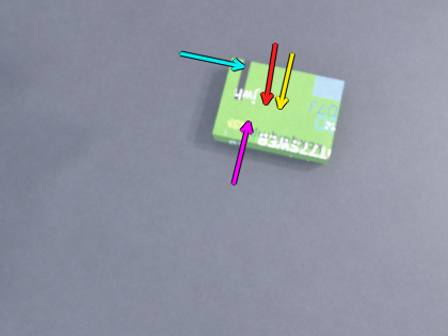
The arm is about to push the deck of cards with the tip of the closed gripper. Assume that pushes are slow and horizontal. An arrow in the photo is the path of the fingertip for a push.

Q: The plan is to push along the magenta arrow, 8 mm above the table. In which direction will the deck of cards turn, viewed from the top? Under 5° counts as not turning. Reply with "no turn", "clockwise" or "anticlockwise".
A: clockwise
